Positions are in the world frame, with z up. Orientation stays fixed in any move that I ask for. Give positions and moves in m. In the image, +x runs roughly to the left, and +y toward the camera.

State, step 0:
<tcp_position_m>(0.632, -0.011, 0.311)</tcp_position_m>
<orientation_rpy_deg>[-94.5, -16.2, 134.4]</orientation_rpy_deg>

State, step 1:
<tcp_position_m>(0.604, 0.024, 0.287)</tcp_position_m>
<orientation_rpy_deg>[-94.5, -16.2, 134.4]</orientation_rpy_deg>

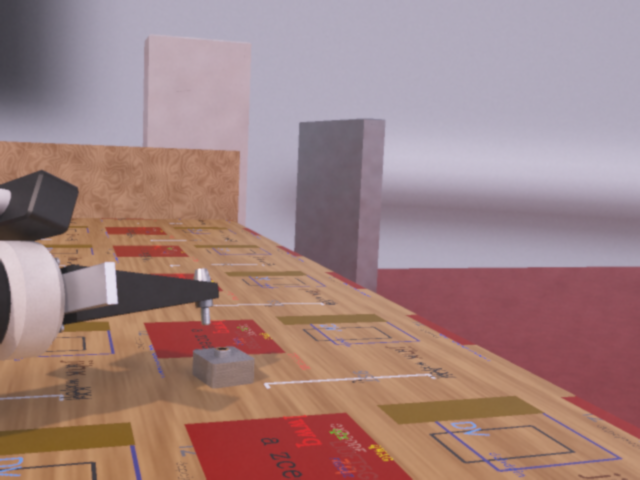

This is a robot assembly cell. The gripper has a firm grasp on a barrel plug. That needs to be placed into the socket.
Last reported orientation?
[-94.5, -16.2, 134.4]
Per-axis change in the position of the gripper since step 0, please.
(-0.028, 0.035, -0.024)
